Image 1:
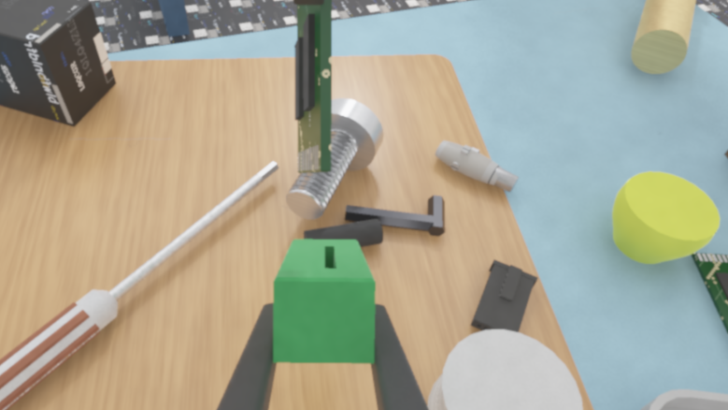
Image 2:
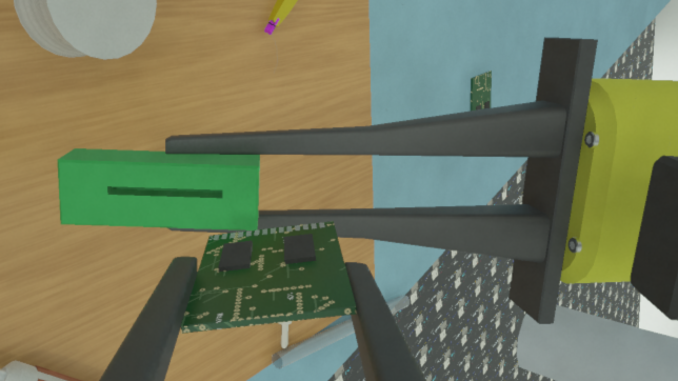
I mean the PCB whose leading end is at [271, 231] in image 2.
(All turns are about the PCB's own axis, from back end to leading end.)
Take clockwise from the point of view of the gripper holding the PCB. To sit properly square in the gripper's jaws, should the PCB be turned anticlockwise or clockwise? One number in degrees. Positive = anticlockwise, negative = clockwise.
-9
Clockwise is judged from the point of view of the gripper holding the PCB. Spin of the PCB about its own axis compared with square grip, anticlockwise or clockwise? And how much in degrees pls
anticlockwise, 9 degrees
